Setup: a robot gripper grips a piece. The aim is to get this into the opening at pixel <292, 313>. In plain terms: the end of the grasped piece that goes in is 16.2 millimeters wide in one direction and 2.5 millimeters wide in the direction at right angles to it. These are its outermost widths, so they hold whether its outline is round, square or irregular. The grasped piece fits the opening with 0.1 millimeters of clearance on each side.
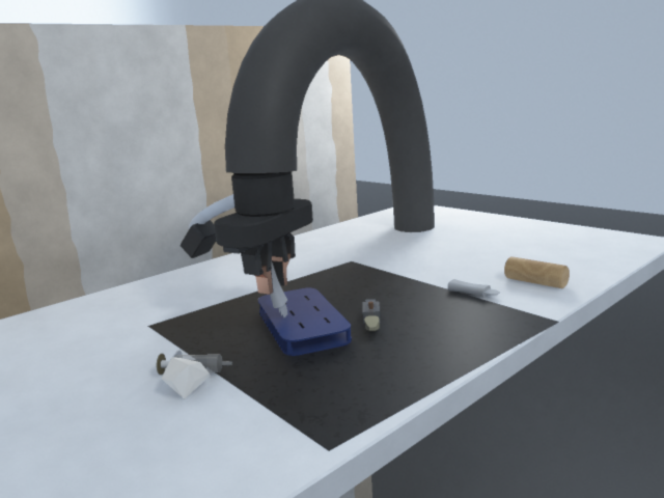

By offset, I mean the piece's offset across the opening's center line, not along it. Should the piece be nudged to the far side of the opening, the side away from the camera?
Yes

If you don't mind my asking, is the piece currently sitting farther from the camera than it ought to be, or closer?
closer

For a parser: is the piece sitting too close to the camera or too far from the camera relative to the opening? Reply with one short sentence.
It is too close to the camera.

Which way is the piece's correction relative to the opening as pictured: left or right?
Right

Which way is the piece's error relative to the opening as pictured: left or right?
Left

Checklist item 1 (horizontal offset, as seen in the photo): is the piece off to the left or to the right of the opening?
Left

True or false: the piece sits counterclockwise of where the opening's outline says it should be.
False.

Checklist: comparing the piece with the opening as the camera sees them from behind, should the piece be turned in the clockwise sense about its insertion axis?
No

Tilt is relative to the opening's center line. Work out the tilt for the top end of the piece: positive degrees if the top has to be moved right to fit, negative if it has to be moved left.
+16°
